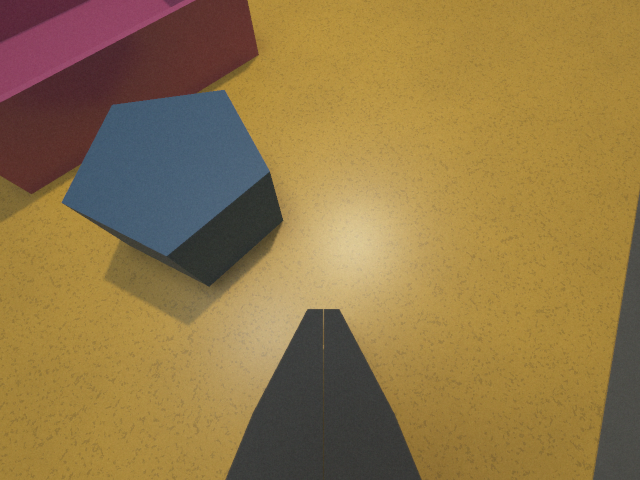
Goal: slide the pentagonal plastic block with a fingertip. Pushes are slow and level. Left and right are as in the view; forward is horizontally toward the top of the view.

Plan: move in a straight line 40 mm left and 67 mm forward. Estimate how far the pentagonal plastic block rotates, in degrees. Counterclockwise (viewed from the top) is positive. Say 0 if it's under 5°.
24

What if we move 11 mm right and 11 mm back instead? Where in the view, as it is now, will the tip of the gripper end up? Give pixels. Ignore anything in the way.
[352, 349]

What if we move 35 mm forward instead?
[323, 235]

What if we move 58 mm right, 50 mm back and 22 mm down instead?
[472, 457]

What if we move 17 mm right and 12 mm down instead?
[364, 323]
